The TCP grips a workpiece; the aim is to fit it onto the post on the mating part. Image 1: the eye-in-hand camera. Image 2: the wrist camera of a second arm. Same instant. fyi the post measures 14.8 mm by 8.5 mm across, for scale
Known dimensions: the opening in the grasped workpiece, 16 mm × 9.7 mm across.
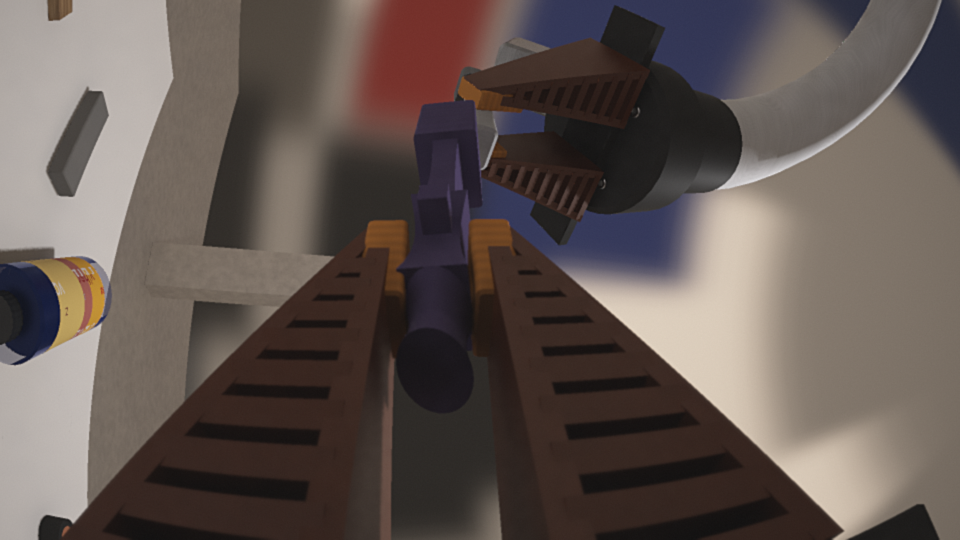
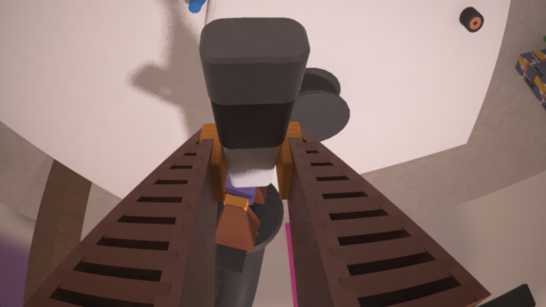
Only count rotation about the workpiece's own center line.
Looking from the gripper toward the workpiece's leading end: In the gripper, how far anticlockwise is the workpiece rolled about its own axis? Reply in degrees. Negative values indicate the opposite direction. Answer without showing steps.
7

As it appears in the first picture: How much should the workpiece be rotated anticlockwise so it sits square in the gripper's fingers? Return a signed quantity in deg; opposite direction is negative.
-7

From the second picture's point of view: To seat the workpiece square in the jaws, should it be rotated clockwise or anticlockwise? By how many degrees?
7° anticlockwise

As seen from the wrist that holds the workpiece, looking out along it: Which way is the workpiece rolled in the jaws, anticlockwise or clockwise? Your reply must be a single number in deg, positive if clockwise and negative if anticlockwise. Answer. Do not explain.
-7

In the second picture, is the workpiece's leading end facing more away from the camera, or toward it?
Toward
